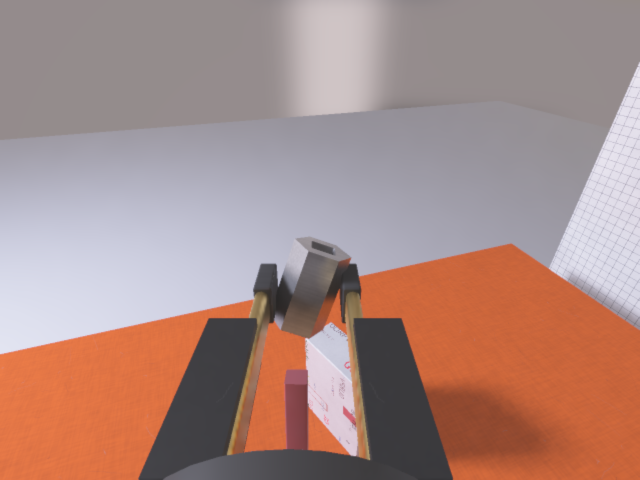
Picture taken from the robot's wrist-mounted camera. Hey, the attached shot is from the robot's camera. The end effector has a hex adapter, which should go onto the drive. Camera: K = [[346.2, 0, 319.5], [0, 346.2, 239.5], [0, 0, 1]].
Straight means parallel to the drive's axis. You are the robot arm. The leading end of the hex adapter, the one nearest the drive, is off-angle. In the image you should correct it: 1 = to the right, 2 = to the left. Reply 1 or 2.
1

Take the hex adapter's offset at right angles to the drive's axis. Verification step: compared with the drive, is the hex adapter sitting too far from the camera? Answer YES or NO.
YES

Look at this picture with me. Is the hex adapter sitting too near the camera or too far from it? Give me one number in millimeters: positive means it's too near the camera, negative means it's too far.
-3.2 mm

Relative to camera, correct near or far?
Near
